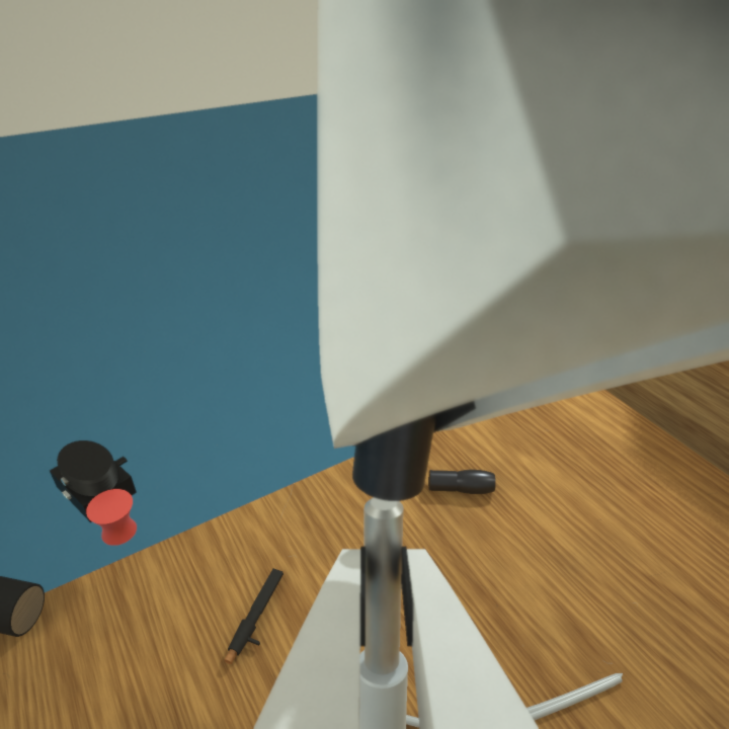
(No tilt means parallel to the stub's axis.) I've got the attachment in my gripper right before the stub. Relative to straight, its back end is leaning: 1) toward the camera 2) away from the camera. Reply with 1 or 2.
1

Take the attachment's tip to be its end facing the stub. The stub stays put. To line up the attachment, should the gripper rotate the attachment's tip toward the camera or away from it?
Rotate the tip 3° toward the camera.

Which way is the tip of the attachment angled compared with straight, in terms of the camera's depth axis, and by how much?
Away from the camera, 3°

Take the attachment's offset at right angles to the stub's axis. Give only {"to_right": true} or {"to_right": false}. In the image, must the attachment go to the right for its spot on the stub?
{"to_right": false}

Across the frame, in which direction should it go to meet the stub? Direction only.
left

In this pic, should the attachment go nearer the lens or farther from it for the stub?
Farther

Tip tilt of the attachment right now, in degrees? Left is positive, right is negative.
+6°
